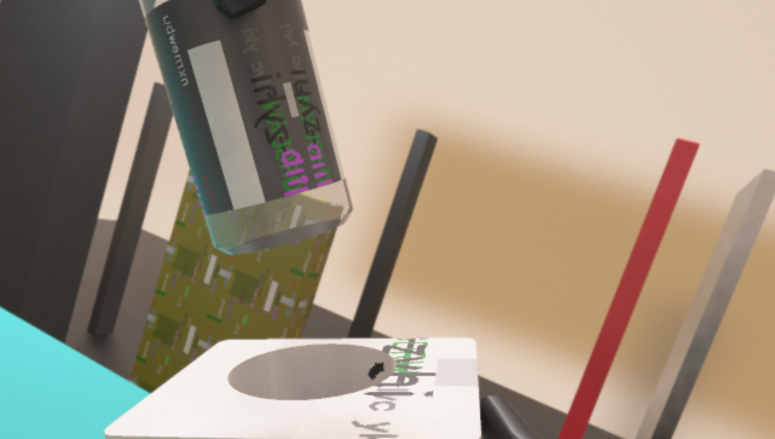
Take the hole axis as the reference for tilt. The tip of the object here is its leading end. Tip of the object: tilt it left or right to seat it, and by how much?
Left by 11°

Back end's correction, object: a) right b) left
a

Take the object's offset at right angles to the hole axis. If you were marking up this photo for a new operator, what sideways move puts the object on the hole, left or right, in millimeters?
Right, 3.1 mm

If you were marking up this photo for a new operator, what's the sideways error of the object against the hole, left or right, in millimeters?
Left, 3.1 mm

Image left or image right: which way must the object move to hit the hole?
Image right
